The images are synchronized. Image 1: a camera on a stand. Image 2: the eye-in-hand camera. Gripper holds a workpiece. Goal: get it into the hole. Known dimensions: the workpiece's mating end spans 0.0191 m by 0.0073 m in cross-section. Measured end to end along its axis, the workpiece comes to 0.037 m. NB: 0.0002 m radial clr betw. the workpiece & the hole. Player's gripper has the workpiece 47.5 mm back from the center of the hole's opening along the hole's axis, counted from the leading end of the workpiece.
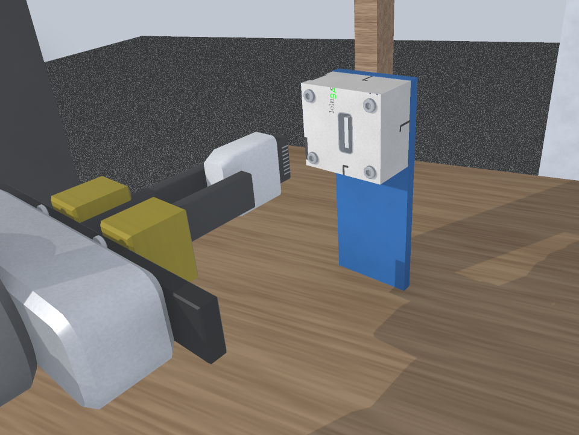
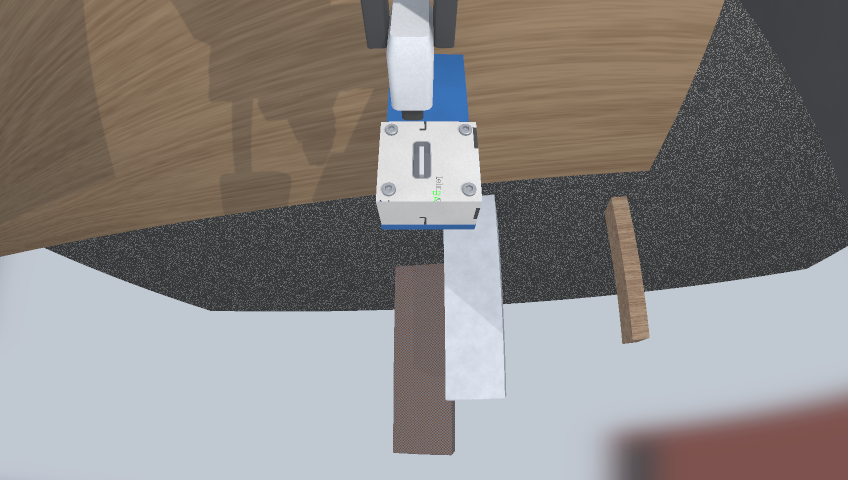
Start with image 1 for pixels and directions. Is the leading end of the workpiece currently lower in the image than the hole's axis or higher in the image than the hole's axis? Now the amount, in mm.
3.2 mm higher
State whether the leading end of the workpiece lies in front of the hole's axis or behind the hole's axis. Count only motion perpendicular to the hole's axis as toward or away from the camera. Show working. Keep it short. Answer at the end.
Image 1: tip at (283, 156), hole at (345, 133)
Image 2: tip at (413, 99), hole at (421, 159)
Let g be the gap along the axis, d the offset away from image 1's camera, and s the offset downward in image 1
s ≈ -3.2 mm
In image 1 it looks 27.2 mm out along the axis: 0.65 g + 0.76 d + 0.01 s = 27.2
In image 2 it looks -2.8 mm across the axis (right is positive): 0.87 d - 0.49 s = -2.8
Solving: g = 47.8 mm, d = -5.0 mm
Answer: In front
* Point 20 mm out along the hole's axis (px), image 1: (319, 146)
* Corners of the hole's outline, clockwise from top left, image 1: (338, 112), (351, 114), (352, 154), (339, 151)
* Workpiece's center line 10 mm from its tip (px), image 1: (266, 164)
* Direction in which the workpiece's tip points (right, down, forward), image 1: [0.66, -0.40, 0.64]
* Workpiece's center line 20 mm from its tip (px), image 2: (411, 57)
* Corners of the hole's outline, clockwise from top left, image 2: (413, 142), (430, 142), (430, 178), (412, 178)
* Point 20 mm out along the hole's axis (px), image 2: (421, 133)
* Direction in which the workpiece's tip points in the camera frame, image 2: [0.00, 0.36, 0.93]
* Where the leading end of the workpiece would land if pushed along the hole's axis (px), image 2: (415, 169)
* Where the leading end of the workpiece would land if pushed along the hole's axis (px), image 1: (349, 123)
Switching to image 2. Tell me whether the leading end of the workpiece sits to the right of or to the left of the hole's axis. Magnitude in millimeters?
2.9 mm left
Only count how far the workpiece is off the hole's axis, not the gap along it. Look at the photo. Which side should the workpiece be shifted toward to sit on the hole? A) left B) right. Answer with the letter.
B
